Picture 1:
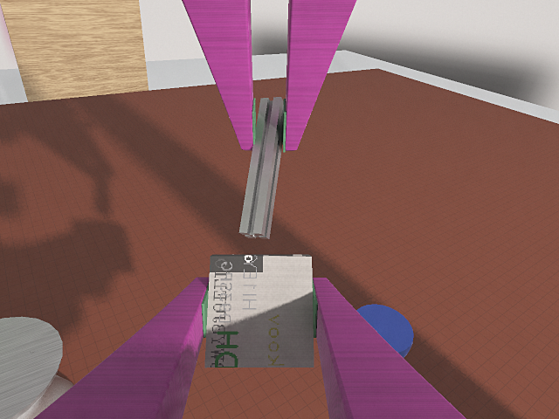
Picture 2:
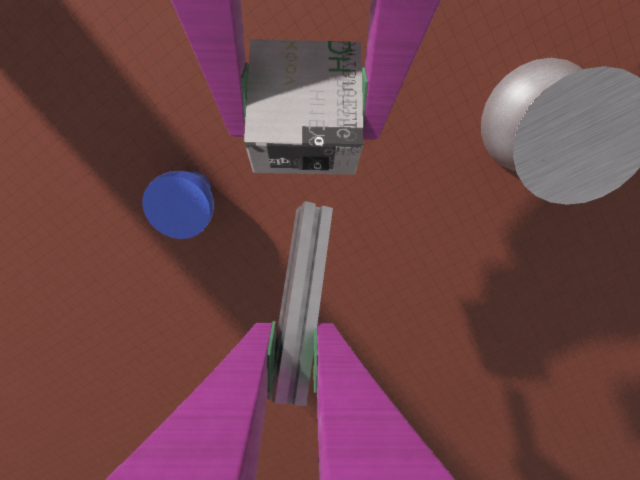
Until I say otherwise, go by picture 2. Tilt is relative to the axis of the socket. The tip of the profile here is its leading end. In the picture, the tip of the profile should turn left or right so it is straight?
left
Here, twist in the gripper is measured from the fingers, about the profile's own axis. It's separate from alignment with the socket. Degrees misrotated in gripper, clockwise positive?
+19.0°
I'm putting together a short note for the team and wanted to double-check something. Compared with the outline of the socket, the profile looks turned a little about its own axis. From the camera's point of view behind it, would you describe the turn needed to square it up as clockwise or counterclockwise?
Counterclockwise
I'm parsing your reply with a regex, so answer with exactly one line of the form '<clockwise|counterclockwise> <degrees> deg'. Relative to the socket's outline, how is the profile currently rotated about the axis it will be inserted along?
clockwise 19.0 deg
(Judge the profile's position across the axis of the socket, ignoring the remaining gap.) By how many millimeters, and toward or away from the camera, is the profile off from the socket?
11.9 mm away from the camera.
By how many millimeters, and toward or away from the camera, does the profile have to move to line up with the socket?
11.9 mm toward the camera.
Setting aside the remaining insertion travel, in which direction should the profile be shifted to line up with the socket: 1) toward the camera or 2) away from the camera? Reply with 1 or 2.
1
